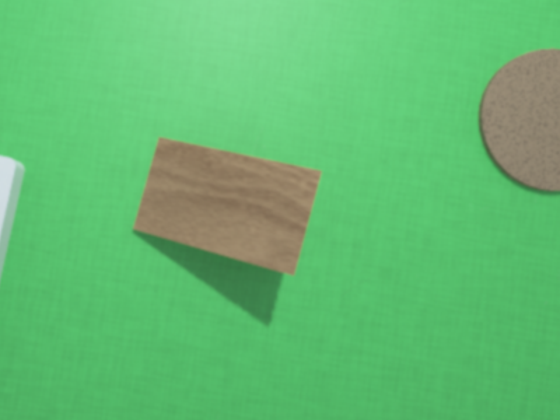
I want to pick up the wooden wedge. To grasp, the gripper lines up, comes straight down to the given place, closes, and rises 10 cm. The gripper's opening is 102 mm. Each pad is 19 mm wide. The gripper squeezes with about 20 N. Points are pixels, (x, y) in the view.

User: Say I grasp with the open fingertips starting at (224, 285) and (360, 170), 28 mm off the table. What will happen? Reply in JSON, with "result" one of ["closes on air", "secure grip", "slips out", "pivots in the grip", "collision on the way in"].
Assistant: {"result": "slips out"}
